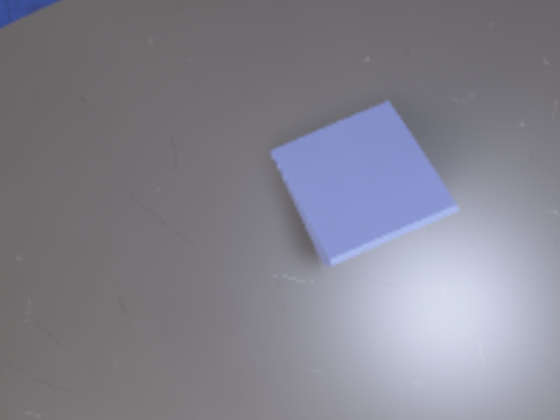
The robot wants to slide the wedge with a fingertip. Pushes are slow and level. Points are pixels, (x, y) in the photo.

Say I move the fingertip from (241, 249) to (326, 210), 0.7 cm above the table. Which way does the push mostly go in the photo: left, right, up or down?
right

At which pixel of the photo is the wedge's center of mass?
(367, 195)

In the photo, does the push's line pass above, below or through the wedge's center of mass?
Through it

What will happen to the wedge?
It slides along with almost no turn.
